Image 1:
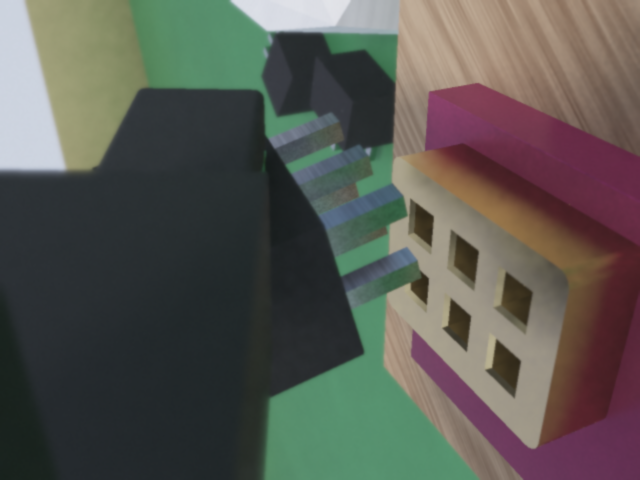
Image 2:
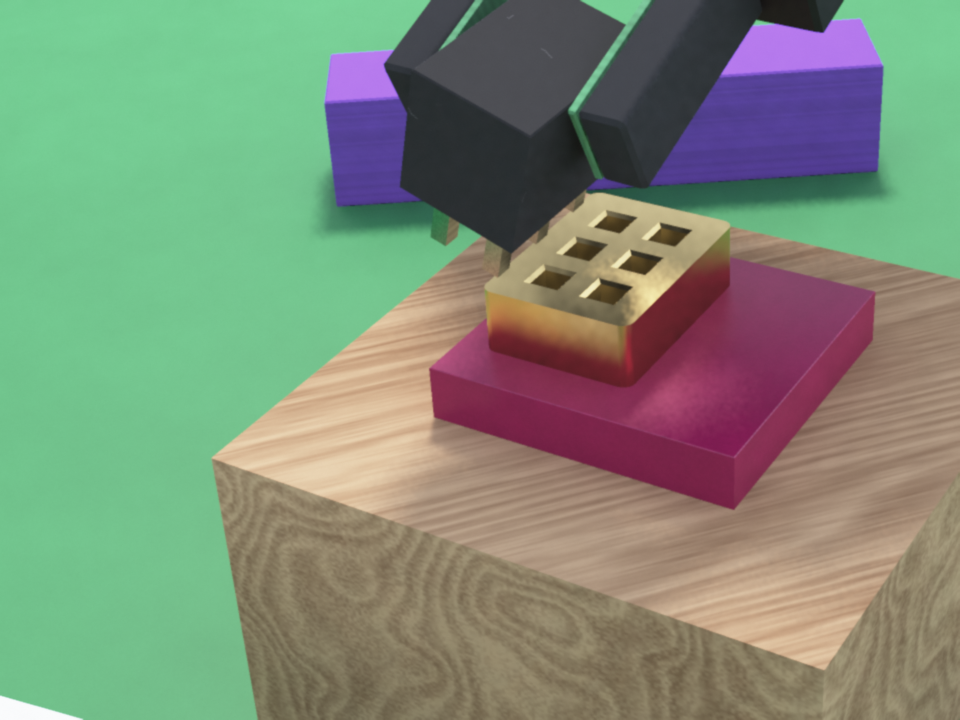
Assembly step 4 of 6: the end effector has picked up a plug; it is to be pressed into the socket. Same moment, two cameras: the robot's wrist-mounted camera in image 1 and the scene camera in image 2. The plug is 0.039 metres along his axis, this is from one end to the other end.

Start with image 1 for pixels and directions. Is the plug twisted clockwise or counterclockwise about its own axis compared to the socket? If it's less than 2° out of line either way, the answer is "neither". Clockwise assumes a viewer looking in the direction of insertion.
clockwise
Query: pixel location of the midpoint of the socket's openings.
[459, 291]
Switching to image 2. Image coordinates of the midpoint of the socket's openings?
[609, 255]
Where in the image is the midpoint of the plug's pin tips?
[508, 219]
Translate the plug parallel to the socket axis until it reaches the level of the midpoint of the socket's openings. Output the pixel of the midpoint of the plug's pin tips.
[511, 264]
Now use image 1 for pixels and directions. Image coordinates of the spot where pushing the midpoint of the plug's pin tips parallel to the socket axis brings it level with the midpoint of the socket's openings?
[426, 178]
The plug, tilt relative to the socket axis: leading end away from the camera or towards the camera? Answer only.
towards
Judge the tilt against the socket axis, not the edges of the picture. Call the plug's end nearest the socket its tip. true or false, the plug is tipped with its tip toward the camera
true
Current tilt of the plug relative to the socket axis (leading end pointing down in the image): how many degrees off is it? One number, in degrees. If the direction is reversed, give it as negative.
-9
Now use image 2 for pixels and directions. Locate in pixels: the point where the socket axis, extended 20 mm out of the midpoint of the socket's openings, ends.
[606, 161]
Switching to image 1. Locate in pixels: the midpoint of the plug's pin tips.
[374, 190]
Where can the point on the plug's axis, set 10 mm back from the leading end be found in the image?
[315, 216]
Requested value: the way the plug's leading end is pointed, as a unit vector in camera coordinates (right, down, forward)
[0.91, -0.40, 0.12]
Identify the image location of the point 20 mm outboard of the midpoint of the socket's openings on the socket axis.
[347, 325]
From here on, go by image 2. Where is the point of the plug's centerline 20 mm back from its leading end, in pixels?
[521, 138]
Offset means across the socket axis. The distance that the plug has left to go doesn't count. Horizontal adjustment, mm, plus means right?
18.8 mm
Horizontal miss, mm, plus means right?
-18.8 mm
